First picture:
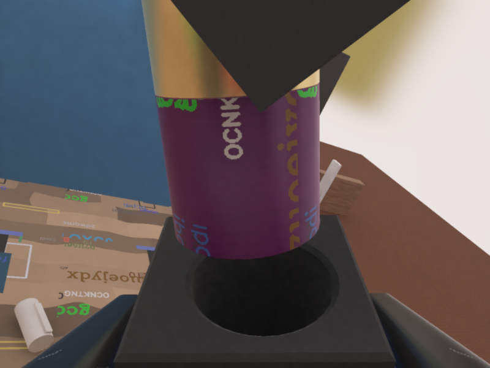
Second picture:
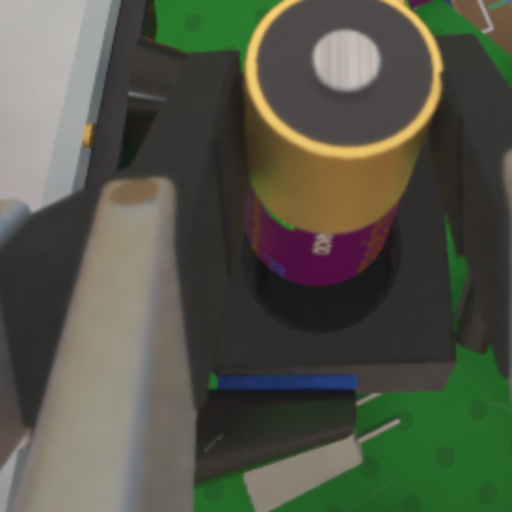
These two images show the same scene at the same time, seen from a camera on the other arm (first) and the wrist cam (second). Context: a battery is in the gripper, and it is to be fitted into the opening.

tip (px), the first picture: [247, 223]
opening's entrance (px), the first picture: [261, 275]
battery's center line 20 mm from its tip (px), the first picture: [239, 113]
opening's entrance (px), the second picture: [322, 245]
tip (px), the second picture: [318, 209]
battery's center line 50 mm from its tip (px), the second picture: [345, 63]
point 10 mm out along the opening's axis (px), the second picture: [320, 229]
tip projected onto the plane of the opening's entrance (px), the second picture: [321, 231]
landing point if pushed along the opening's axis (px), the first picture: [248, 276]

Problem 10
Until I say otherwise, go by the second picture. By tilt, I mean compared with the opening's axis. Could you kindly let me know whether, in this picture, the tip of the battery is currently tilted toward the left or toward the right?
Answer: The tip is tilted toward the left.

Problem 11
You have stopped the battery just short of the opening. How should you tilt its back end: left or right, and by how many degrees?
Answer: Left, 7°

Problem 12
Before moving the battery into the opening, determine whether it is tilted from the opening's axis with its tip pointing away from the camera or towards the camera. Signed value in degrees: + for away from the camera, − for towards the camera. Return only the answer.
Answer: -2

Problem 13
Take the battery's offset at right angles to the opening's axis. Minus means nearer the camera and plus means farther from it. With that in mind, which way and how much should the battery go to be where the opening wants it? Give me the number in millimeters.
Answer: -2.7 mm
